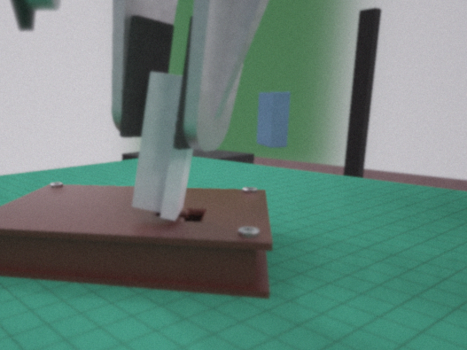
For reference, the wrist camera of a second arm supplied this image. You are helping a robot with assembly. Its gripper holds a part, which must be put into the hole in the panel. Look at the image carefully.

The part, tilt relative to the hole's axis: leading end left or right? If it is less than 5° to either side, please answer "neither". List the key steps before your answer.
Leading end at (156, 208)
30 mm back along its center line: (173, 103)
If it were straight, that would be at (155, 102)
The difference has a component of 17.7 px right
At about 3.72 px/mm, that's 17.7 / 3.72 = 4.8 mm
Its tail end leans asin(4.8 / 30) = 9° that way, so its leading end points left
So: Left

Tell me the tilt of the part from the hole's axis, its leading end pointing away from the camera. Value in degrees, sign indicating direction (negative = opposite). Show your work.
If it were straight, the part would be seen about 76° from end-on
It's seen about 72° from end-on
Its tail end leans 76 - 72 = 4° closer to the camera, so its leading end points farther from the camera
So: +4

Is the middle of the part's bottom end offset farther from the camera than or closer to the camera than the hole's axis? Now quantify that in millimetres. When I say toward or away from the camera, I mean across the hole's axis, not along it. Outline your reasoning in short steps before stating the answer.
Leading end at (156, 208), hole at (178, 214)
Gap along the axis ≈ 2.5 mm
Pushed straight in, it lands at (156, 217)
Its miss has a component of 3.2 px closer to the camera
Scale that way ≈ 0.86 px/mm
Offset = 3.2 / 0.86 = 3.7 mm
So: 3.7 mm closer

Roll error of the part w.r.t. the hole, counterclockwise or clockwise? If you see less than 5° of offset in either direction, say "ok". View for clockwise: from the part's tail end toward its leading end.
ok

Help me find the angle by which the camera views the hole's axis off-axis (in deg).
76

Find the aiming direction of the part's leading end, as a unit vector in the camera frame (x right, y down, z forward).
[-0.13, 0.93, 0.34]
